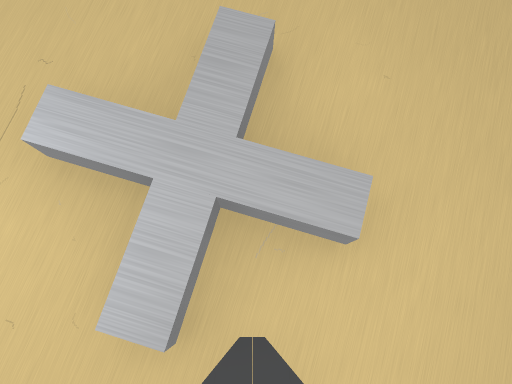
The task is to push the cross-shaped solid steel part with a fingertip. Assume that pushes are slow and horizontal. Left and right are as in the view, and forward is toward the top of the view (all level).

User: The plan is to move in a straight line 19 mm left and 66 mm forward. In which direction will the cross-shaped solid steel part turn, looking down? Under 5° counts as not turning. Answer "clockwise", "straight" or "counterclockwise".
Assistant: straight

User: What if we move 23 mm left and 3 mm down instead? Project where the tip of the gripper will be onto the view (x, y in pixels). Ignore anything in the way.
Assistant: [189, 349]

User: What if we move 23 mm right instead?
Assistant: [314, 352]

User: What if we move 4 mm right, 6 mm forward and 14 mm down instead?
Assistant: [262, 330]
